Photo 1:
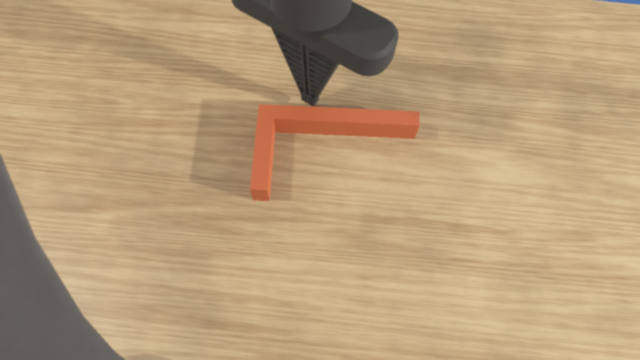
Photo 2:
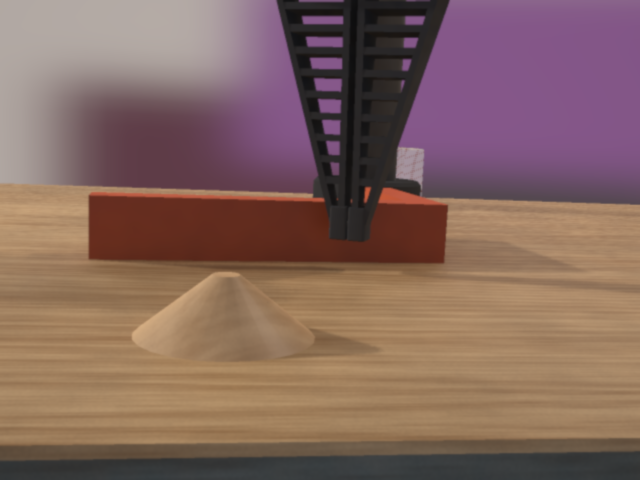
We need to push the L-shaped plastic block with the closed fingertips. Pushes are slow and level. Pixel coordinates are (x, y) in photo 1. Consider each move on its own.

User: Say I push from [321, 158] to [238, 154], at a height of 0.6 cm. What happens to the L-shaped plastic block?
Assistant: It slides, and turns clockwise by about 10° (seen from above).

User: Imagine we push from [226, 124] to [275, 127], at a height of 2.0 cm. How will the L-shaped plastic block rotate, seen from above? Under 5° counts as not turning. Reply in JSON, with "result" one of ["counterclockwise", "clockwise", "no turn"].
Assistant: {"result": "no turn"}

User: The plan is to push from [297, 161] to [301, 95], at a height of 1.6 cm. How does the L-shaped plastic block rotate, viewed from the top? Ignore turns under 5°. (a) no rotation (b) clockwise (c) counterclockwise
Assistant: b

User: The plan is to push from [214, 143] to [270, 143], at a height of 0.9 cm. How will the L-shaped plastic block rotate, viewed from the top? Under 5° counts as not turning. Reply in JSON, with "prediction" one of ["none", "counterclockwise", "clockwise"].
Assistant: {"prediction": "none"}

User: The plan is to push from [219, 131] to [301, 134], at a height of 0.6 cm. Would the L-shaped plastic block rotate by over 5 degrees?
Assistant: No.

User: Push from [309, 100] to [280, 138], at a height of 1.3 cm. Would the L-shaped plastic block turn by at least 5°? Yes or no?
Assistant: Yes
